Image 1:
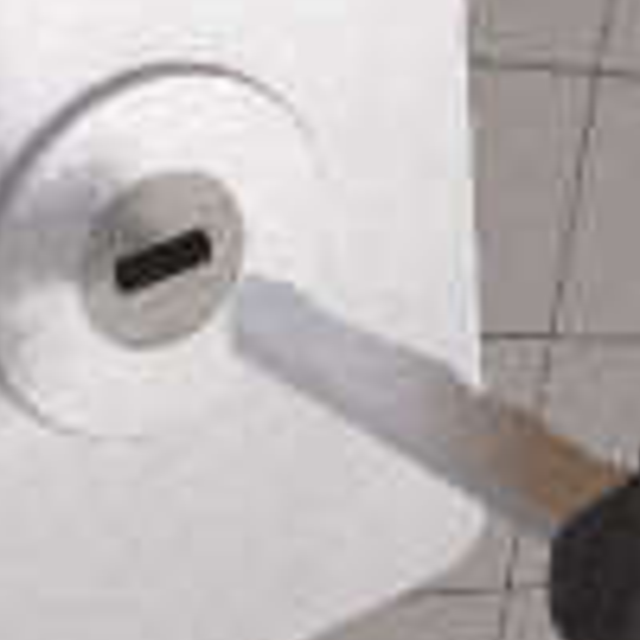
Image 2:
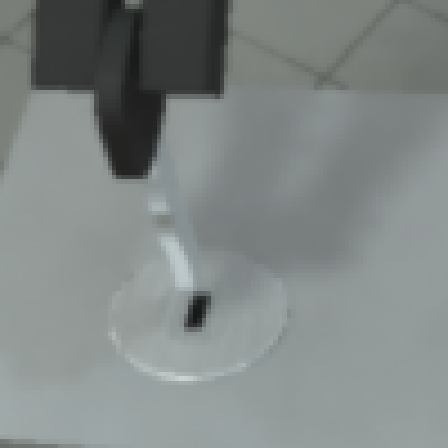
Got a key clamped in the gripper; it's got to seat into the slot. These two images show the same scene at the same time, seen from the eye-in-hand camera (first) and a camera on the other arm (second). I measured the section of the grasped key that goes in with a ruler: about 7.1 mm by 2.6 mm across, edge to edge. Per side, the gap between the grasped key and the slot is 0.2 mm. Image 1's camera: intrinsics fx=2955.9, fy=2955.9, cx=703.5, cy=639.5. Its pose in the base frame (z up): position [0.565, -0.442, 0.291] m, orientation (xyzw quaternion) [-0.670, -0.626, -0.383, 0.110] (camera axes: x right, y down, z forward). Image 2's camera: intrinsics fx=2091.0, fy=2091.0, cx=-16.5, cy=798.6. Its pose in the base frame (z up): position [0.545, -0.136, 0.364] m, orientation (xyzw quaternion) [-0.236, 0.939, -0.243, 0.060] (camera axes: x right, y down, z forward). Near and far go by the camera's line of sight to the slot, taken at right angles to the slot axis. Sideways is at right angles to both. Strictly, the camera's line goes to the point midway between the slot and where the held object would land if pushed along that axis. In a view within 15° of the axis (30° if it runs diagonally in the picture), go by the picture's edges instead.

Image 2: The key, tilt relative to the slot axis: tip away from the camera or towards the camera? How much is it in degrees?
Away, 7°

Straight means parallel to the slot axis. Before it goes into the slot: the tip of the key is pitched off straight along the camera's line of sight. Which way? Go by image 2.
Away from the lens

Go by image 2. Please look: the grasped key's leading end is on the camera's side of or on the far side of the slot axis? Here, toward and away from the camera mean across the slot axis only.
Camera's side

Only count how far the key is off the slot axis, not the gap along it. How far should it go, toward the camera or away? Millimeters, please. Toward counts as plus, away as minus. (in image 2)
-1.4 mm

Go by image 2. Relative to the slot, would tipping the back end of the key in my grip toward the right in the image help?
Yes
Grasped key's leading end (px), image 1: [238, 294]
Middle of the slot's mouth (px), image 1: [163, 260]
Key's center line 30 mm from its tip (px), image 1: [582, 497]
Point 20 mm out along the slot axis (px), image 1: [340, 387]
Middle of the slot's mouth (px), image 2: [197, 311]
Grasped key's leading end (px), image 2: [191, 286]
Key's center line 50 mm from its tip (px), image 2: [117, 46]
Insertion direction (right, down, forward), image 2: [0.16, 0.51, 0.84]
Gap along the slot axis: 6.6 mm
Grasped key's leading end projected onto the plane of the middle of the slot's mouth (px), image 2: [194, 318]
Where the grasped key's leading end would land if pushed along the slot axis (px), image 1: [182, 255]
